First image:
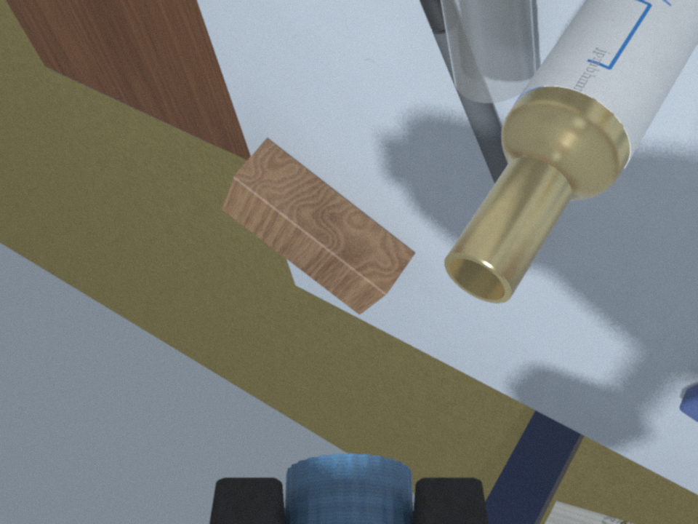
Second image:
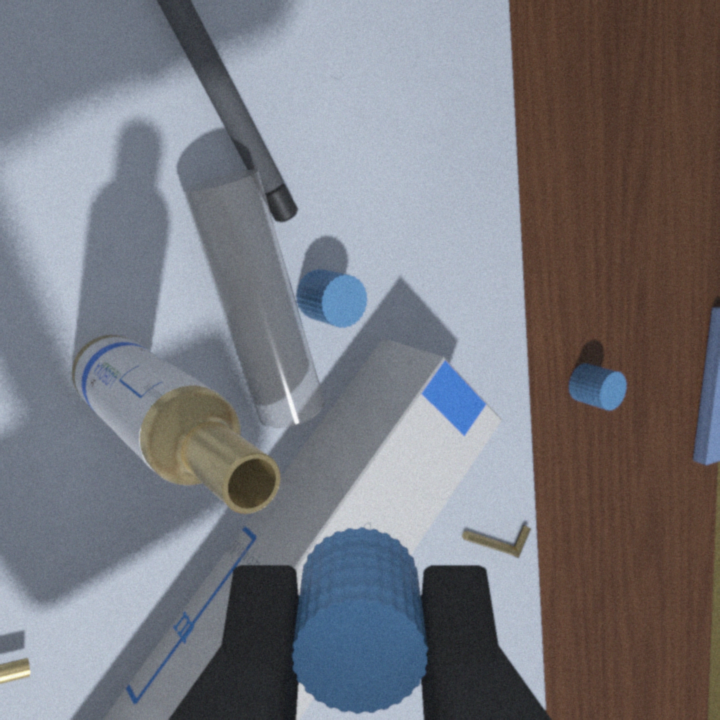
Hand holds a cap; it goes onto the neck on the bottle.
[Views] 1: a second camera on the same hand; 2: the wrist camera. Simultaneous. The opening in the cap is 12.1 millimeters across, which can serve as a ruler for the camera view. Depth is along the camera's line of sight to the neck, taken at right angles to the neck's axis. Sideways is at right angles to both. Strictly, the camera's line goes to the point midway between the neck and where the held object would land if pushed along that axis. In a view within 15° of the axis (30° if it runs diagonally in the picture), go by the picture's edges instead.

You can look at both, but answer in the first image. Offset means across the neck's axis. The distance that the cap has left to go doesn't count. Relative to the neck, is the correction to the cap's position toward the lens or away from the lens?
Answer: Away from the lens
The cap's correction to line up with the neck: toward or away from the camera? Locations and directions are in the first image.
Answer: Away
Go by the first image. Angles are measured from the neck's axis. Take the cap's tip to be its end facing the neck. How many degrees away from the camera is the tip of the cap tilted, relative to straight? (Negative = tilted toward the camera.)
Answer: 9.1°
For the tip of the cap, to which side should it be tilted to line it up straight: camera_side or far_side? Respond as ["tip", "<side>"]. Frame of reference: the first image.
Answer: ["tip", "camera_side"]
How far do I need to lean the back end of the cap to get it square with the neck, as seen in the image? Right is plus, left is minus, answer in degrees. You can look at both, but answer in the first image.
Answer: -32.0°
